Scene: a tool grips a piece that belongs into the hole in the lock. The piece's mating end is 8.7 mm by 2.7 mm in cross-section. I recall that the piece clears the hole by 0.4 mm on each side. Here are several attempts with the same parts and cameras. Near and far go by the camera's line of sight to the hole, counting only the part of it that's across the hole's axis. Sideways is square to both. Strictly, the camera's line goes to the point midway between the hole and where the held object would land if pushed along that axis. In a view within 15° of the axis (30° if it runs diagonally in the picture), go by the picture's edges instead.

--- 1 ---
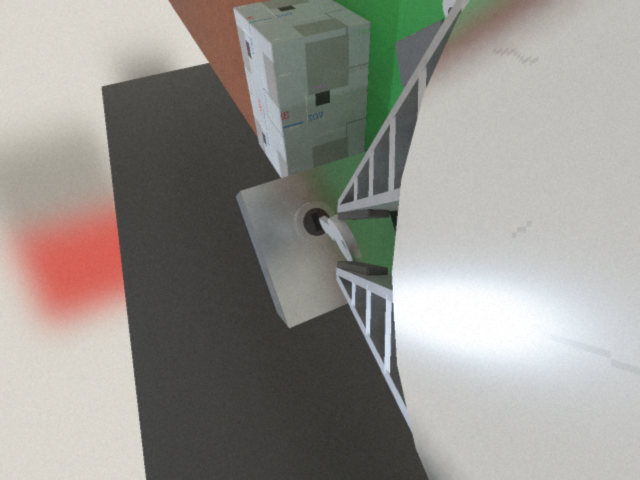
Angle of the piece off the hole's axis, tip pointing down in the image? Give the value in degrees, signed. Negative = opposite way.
-9.4
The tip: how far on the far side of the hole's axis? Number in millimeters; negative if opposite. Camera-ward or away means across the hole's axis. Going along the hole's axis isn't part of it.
-3.2
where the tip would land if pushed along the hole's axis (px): [310, 224]
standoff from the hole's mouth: 23.9 mm

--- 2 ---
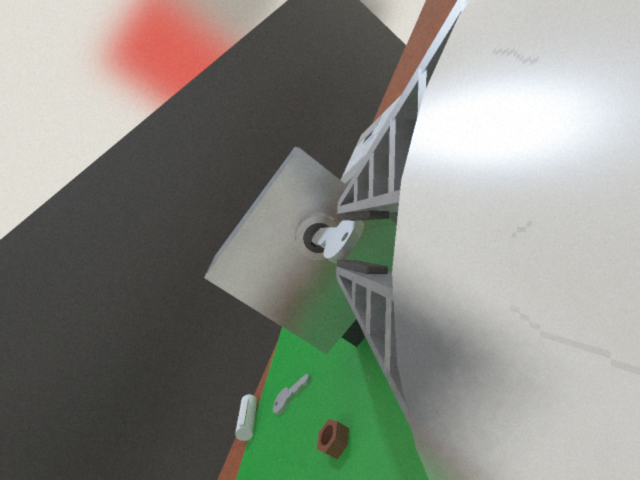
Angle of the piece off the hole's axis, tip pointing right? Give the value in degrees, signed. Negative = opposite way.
-15.4
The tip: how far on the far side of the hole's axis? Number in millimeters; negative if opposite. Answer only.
-1.8
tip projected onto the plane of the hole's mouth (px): [315, 235]
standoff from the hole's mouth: 3.2 mm

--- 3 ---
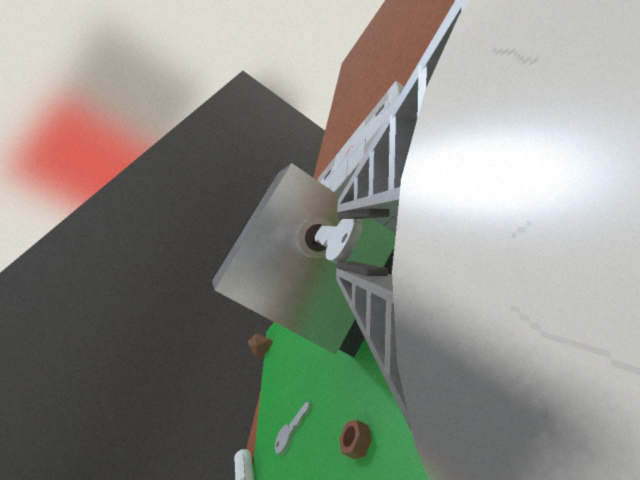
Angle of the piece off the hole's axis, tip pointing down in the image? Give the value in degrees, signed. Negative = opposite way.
-1.9
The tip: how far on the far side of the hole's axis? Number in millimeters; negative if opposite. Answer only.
-7.3
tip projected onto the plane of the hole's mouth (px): [304, 234]
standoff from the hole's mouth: 23.7 mm

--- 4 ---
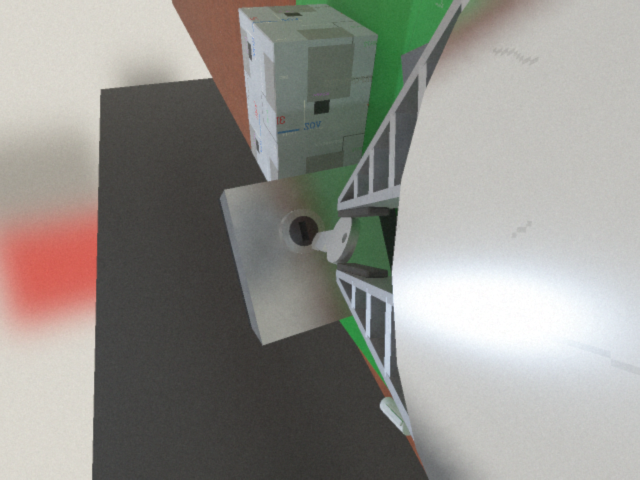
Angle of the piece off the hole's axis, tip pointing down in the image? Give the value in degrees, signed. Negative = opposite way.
2.4
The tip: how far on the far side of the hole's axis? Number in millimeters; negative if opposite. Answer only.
2.1
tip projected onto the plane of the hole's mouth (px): [308, 243]
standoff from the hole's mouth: 10.5 mm

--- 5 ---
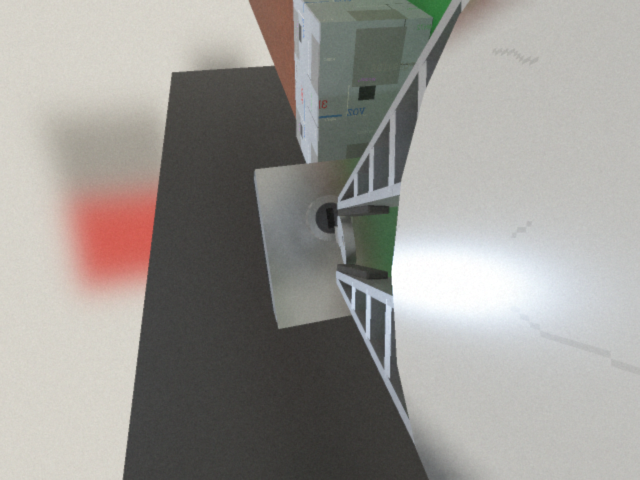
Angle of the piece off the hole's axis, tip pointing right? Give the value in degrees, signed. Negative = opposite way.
8.3
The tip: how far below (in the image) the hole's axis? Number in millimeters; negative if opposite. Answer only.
8.0
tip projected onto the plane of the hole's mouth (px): [336, 235]
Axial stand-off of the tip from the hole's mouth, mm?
Unclear when looking along the axis: about 0 to 8 mm. A look from the side would settle it.

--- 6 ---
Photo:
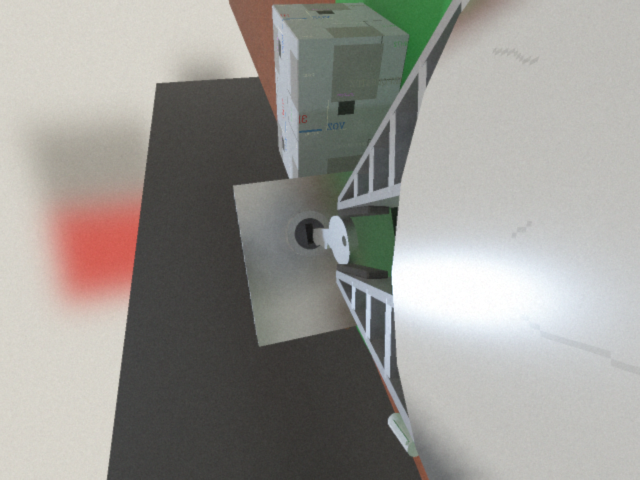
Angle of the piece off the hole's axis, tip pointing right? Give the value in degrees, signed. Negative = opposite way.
-5.4
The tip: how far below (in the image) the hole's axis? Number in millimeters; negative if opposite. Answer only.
1.9
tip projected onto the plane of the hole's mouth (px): [314, 237]
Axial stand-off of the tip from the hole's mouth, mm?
Unclear when looking along the axis: about 0 to 8 mm. A look from the side would settle it.

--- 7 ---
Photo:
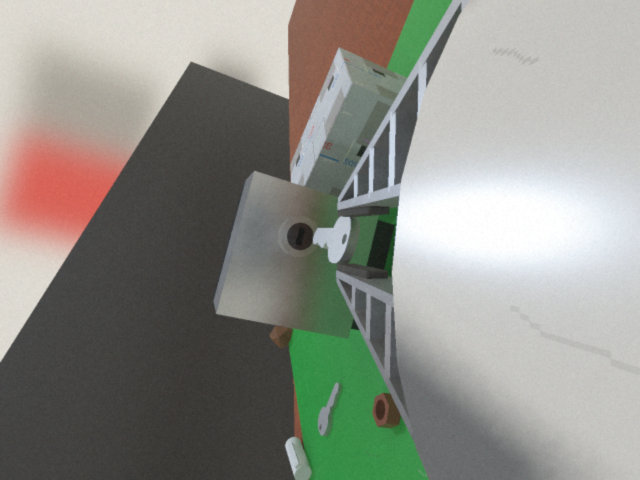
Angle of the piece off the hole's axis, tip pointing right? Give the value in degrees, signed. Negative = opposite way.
0.0
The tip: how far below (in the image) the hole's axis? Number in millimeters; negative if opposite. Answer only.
0.2
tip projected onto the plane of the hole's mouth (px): [300, 236]
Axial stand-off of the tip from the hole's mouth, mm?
Unclear when looking along the axis: about 12 to 33 mm. A look from the side would settle it.

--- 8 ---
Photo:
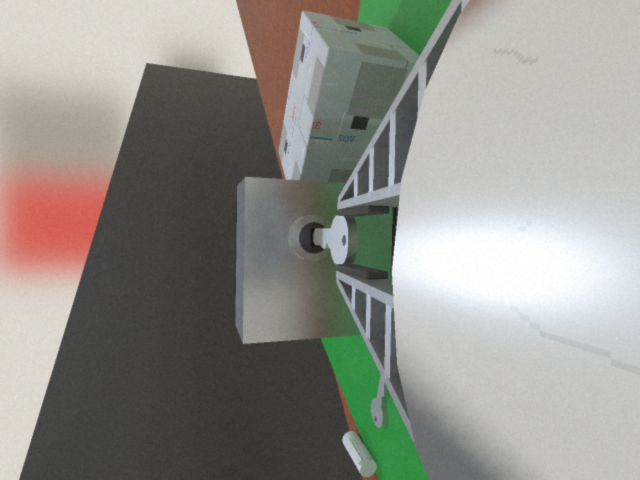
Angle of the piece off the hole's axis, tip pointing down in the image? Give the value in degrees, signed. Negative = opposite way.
0.0
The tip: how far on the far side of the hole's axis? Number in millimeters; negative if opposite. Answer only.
0.0
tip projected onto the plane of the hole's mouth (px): [314, 237]
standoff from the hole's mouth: 3.1 mm
